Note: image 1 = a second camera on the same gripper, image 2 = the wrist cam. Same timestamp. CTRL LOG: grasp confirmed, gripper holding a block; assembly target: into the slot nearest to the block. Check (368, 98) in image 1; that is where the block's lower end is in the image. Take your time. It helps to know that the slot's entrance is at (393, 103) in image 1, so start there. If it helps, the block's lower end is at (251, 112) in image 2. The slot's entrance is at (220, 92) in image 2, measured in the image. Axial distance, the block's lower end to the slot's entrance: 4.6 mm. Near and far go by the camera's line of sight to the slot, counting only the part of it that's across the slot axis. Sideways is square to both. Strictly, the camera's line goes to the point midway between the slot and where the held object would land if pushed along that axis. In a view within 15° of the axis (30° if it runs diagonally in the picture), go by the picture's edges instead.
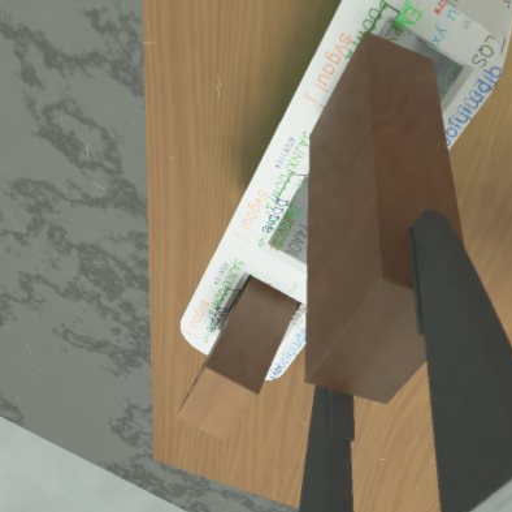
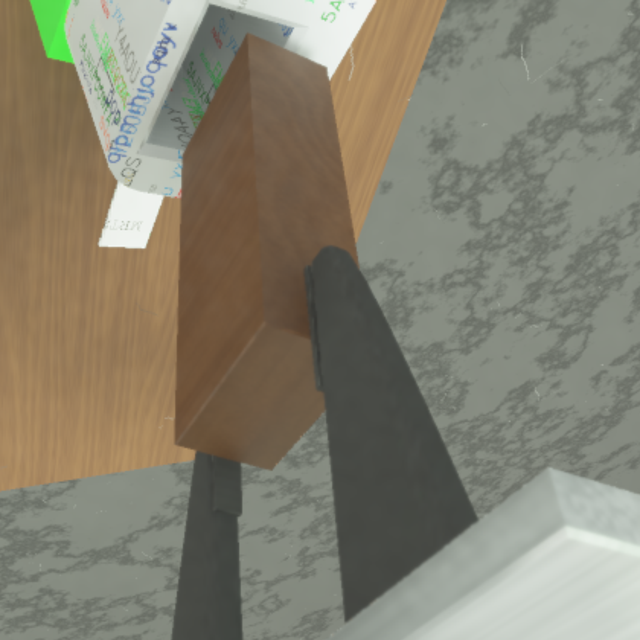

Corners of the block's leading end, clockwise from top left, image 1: (365, 29), (433, 58), (371, 157), (309, 134)
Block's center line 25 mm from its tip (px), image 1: (372, 159)
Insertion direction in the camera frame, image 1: [0.28, -0.68, 0.68]
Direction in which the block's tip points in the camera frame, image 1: [0.00, -0.75, 0.66]
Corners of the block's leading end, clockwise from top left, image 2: (247, 31), (327, 65), (255, 182), (182, 154)
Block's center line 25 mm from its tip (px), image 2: (255, 183)
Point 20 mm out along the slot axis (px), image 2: (248, 150)
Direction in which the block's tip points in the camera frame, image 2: [0.00, -0.75, 0.66]
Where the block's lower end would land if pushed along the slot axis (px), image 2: (245, 99)
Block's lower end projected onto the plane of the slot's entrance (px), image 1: (372, 89)

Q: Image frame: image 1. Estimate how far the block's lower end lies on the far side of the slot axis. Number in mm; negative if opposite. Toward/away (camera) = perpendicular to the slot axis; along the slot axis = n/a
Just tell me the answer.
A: -1

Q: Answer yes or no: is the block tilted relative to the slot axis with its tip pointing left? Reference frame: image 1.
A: Yes

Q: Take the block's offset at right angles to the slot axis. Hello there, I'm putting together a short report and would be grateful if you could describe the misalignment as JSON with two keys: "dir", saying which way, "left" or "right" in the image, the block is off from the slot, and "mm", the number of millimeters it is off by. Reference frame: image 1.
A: {"dir": "left", "mm": 6}

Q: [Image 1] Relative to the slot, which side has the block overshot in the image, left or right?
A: Left
